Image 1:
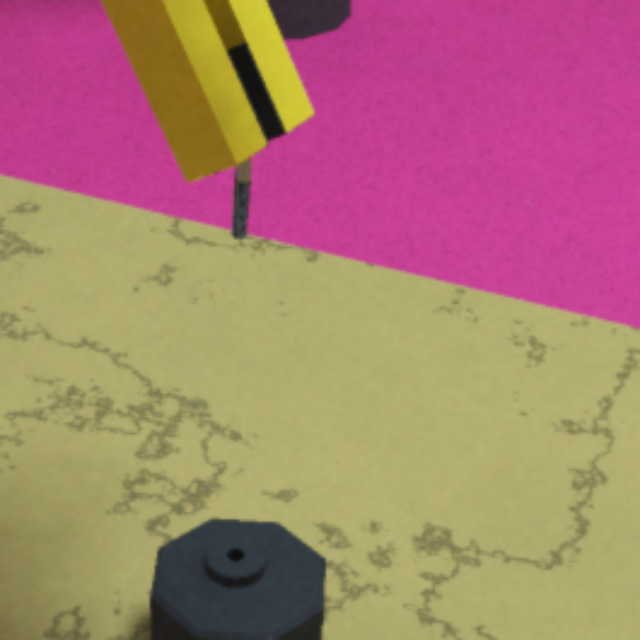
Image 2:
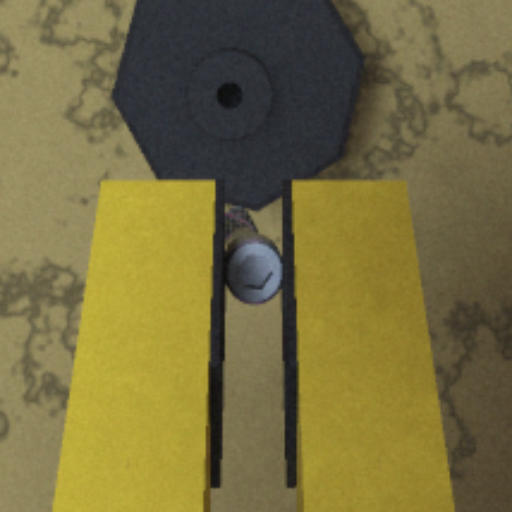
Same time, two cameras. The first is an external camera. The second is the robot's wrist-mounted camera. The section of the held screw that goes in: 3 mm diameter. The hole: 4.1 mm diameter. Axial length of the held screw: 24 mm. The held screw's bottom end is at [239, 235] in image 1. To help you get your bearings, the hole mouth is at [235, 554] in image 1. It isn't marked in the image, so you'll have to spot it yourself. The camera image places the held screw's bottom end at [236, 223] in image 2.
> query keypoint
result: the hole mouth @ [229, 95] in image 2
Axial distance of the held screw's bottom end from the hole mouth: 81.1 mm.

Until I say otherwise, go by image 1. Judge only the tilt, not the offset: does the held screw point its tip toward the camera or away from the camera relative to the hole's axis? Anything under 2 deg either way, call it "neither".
away
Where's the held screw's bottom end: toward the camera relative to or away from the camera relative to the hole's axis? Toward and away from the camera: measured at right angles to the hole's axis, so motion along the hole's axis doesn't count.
toward
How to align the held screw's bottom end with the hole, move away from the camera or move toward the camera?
away
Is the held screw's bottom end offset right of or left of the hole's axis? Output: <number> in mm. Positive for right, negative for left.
-1.3
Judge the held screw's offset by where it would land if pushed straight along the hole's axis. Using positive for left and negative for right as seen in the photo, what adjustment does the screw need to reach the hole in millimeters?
-1.3 mm
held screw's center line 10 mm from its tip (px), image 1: [242, 188]
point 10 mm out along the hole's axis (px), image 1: [236, 521]
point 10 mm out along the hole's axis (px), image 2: [228, 105]
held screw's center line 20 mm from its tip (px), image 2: [251, 263]
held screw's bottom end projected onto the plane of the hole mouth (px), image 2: [243, 96]
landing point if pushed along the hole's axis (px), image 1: [229, 560]
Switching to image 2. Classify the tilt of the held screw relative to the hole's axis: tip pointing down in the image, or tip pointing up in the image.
down
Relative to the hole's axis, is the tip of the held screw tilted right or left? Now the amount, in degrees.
left, 4 deg
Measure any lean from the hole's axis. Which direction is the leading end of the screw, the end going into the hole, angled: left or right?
left
